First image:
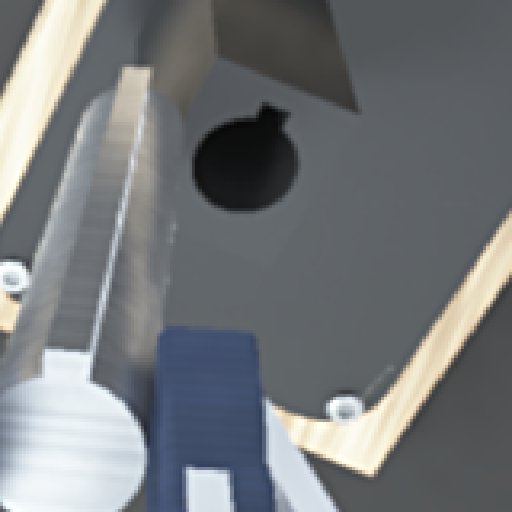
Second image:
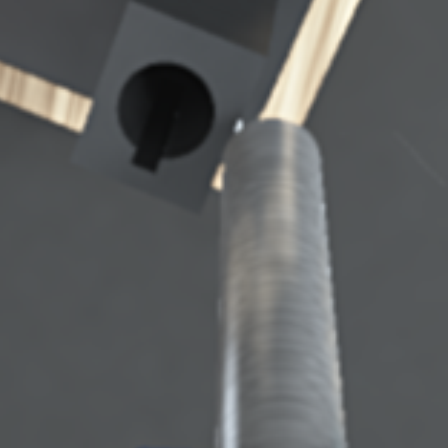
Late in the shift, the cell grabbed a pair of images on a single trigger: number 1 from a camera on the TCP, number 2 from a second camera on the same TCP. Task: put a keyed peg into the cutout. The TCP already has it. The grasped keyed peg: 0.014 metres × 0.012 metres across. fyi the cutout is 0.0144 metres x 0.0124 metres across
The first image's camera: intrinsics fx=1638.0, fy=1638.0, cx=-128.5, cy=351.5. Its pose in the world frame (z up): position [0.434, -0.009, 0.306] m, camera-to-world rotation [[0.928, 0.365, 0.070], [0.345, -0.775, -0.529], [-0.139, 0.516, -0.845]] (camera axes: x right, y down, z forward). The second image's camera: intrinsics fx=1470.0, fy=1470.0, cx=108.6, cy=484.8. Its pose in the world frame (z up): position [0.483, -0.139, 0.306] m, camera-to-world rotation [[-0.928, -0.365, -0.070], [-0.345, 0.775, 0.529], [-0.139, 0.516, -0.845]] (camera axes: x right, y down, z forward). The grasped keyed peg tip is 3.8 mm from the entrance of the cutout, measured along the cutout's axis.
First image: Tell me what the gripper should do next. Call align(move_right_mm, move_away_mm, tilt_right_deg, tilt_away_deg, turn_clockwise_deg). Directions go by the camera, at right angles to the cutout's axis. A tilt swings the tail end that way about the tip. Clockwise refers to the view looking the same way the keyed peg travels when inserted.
align(12.7, 6.8, 3, 8, 21)
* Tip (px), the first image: (132, 135)
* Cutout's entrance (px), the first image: (244, 166)
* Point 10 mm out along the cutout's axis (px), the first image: (249, 203)
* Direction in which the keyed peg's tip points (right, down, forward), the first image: [0.20, -0.39, 0.90]
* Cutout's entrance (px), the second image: (165, 111)
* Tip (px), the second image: (270, 163)
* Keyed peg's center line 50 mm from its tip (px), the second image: (278, 397)
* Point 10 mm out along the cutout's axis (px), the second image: (156, 136)
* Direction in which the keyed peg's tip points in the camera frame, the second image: [0.07, -0.63, 0.78]
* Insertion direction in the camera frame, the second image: [0.14, -0.52, 0.85]
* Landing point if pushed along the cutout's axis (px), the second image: (272, 153)
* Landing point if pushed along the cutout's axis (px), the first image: (132, 122)
